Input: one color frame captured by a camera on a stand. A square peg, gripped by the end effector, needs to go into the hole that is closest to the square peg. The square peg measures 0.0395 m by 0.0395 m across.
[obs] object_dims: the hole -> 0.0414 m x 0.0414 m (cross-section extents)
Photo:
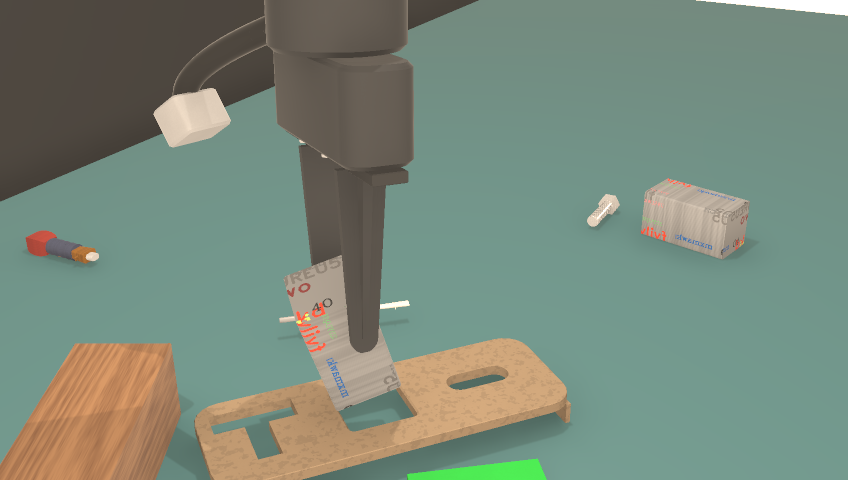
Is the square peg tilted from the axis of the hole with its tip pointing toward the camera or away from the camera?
away
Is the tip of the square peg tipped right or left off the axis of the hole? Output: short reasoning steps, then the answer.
Tip at x=360, y=374
50 mm back along its center line: x=337, y=316
If it were straight, that would be at x=357, y=299
The difference has a component of 20.9 px left
At about 1.82 px/mm, that's 20.9 / 1.82 = 11.5 mm
Its top leans asin(11.5 / 50) = 13° that way, so its tip points right
Answer: right
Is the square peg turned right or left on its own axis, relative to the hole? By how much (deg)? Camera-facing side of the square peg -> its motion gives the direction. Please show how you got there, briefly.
Across its tip, its midline runs from x=328, y=387 to x=392, y=362
Matched to the hole, that would run from x=330, y=390 to x=391, y=359
So it's rolled about 7° left
Answer: 7° left
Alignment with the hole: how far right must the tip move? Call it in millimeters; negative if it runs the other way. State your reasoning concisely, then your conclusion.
Tip at x=360, y=374, hole at x=373, y=403
Gap along the axis ≈ 20.4 mm
Pushed straight in, it lands at x=362, y=403
Its miss has a component of 10.9 px left
Scale that way ≈ 1.7 px/mm
Offset = 10.9 / 1.7 = 6.4 mm
Answer: 6.4
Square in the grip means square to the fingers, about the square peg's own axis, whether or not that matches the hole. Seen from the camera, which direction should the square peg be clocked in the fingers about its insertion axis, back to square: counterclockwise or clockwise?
counterclockwise
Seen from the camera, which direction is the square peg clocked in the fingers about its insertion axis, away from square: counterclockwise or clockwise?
clockwise
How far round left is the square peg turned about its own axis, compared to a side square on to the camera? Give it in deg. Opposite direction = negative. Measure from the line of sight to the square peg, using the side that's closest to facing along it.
2
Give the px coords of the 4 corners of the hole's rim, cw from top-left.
x=328, y=392, x=393, y=377, x=418, y=414, x=351, y=431
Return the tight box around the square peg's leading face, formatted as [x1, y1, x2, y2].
[321, 339, 402, 412]
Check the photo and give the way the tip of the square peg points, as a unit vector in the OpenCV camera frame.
[0.21, 0.72, 0.66]
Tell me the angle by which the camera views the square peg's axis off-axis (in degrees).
43
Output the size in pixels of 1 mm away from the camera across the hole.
1.0
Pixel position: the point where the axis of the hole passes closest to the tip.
x=372, y=374
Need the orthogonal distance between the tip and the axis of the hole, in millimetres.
6.4
